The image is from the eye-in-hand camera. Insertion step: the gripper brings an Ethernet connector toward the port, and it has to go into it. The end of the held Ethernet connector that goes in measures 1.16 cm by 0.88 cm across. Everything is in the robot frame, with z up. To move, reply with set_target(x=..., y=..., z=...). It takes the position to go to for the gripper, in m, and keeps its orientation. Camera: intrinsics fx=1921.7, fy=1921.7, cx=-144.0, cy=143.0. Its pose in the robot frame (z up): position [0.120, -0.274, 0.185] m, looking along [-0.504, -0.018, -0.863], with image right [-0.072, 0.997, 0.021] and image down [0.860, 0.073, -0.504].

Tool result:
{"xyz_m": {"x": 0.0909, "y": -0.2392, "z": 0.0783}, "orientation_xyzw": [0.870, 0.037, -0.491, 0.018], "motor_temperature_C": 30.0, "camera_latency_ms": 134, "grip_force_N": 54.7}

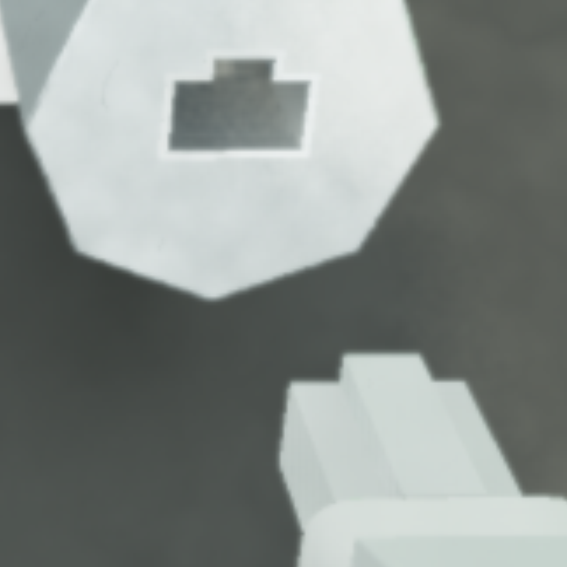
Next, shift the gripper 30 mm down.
set_target(x=0.0909, y=-0.2392, z=0.0483)
